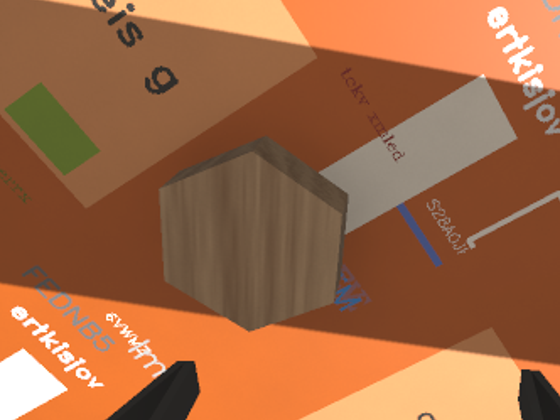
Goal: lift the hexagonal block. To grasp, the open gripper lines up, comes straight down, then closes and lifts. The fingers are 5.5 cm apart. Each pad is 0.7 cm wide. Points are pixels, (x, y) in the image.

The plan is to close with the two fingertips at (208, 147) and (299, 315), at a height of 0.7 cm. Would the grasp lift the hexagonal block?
Yes
